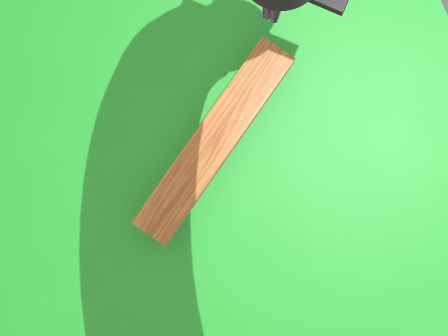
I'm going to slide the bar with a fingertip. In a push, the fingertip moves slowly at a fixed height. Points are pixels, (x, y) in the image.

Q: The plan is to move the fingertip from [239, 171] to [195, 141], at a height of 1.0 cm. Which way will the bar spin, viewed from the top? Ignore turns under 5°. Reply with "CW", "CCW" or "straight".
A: CW
